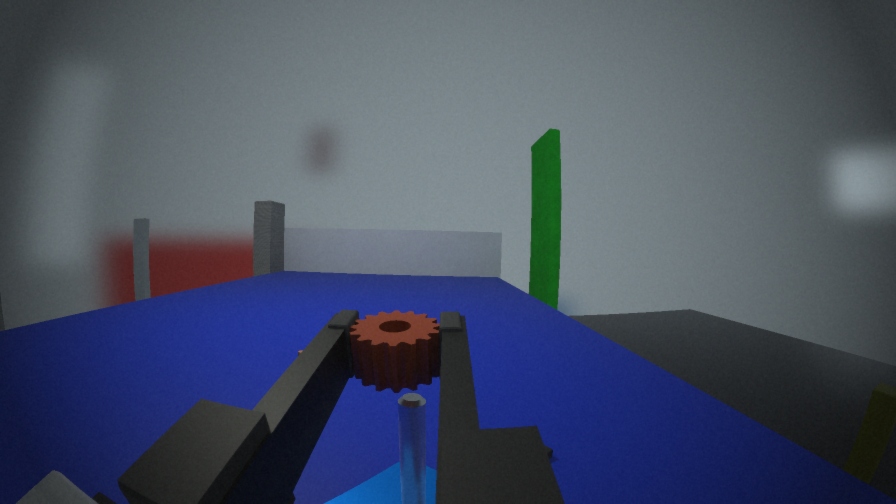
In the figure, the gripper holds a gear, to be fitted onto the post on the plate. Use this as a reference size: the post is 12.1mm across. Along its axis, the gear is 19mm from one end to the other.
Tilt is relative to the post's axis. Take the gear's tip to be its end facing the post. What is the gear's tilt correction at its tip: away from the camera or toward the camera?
The tip needs 8° toward the camera.

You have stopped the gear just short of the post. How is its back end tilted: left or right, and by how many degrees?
Left, 2°

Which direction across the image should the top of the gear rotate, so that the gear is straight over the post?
Right

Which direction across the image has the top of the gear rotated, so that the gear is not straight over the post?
Left

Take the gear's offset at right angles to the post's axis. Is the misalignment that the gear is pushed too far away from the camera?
No

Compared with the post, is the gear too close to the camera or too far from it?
Too close

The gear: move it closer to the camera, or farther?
Farther

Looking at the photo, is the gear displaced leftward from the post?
Yes

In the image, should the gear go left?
No

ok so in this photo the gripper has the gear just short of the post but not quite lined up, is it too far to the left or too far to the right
too far to the left
